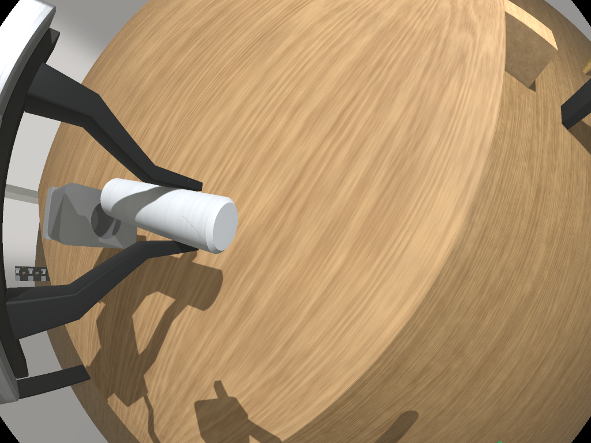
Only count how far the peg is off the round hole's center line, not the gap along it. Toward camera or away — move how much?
2 mm toward the camera.
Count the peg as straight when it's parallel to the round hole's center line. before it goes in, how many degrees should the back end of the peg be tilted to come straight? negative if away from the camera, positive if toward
+3°
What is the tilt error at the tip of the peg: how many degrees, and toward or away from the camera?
3° toward the camera
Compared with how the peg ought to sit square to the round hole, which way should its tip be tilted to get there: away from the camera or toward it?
Away from the camera
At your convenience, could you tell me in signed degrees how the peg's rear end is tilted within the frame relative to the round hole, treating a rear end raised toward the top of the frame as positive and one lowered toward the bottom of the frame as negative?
-10°
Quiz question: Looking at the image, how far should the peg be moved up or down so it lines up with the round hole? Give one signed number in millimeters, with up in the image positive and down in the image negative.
-15 mm
